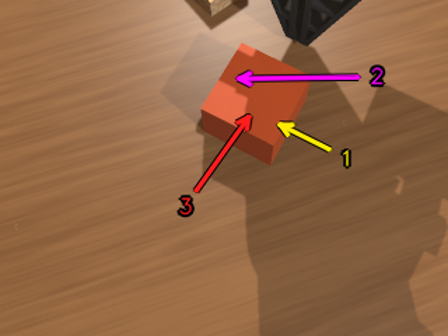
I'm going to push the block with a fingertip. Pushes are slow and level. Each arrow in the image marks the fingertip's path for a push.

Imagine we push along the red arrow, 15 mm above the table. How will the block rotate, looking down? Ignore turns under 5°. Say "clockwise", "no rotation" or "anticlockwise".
no rotation
